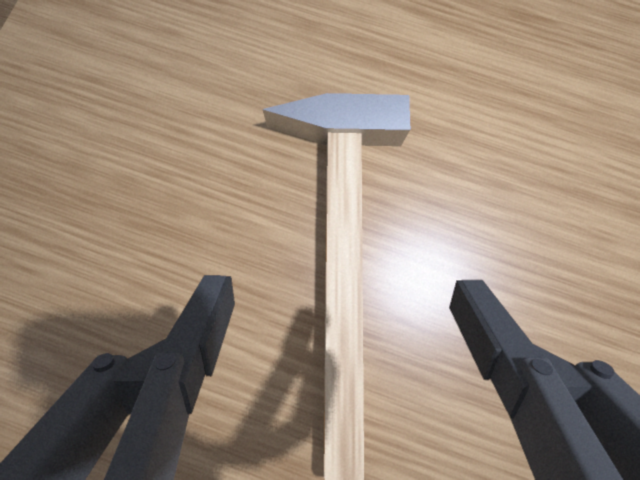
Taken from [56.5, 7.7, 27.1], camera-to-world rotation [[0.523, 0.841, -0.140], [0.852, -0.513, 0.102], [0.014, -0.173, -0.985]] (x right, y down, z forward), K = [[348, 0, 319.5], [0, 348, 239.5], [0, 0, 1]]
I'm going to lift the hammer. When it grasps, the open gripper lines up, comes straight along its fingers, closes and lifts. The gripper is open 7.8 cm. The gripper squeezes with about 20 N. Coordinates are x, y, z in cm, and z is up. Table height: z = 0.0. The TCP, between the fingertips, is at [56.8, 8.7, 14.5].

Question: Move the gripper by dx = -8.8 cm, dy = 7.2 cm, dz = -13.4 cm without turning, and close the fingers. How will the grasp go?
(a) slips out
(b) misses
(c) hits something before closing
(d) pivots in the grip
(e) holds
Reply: e
